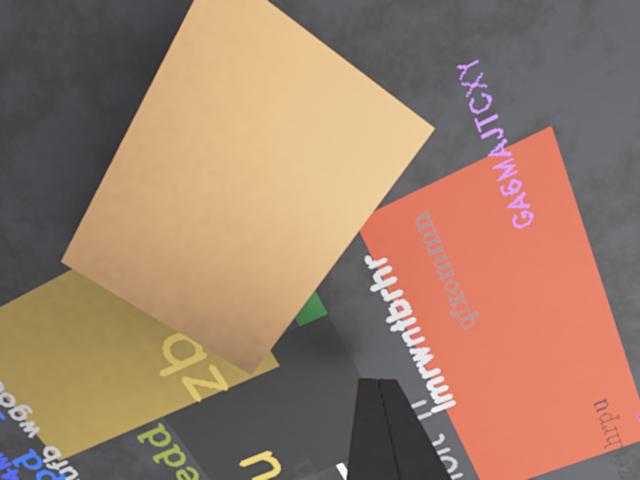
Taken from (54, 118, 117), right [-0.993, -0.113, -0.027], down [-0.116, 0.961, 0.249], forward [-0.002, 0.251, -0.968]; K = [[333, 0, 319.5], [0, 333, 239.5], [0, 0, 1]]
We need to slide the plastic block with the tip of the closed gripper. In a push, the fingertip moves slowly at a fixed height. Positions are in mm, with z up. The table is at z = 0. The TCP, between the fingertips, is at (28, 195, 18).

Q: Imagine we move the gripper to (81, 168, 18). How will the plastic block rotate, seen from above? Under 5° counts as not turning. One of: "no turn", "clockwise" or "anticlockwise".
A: clockwise

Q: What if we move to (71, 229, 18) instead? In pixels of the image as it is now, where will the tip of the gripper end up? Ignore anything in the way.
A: (248, 454)
